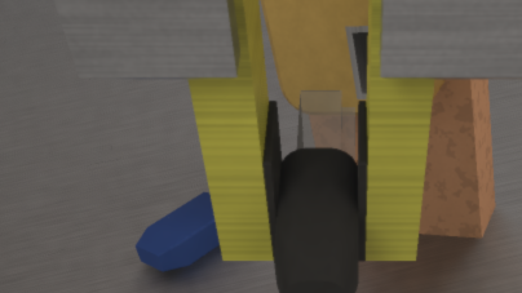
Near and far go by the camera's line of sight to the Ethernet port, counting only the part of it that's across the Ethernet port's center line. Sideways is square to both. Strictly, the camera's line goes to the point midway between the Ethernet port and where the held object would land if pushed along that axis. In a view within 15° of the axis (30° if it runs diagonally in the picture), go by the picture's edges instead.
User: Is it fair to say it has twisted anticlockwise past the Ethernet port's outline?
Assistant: No
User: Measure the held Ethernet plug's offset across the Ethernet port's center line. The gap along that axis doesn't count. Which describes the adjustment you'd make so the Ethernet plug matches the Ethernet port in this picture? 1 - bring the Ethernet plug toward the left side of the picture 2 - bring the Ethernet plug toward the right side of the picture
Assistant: 2
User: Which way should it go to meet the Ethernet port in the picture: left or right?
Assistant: Right
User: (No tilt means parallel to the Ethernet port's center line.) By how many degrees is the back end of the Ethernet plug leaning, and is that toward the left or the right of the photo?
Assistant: 23°, toward the right.
